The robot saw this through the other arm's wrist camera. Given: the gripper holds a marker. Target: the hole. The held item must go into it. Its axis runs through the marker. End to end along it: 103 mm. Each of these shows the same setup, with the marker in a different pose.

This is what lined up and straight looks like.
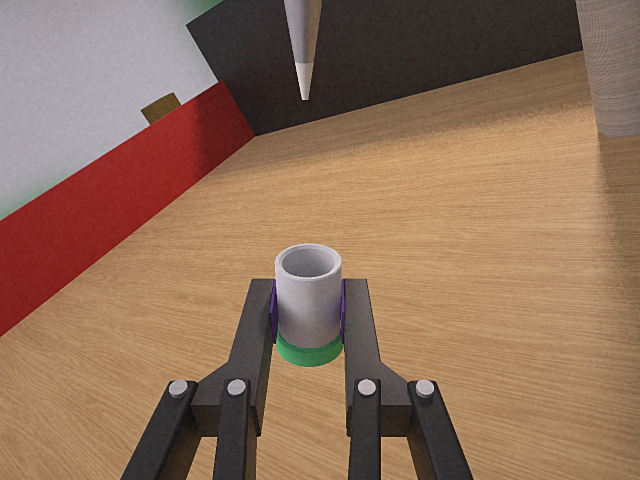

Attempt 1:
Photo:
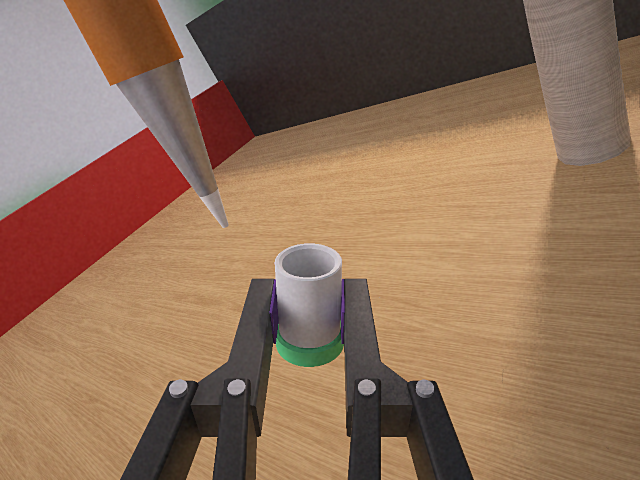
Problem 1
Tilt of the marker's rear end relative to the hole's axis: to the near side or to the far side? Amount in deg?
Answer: far side, 6°
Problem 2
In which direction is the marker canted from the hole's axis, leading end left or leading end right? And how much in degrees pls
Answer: right, 19°
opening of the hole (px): (308, 260)
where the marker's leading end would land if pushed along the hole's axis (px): (236, 311)

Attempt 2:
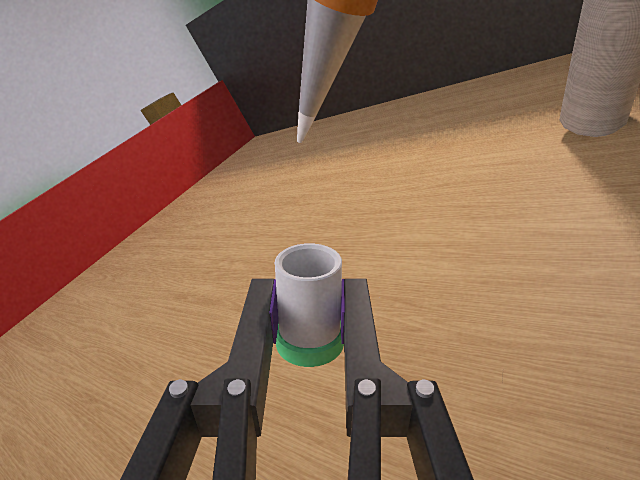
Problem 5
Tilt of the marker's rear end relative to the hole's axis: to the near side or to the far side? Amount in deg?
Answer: near side, 16°
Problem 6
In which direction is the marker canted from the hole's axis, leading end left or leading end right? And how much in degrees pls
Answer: left, 15°
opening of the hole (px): (308, 260)
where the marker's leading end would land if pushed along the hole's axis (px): (303, 264)
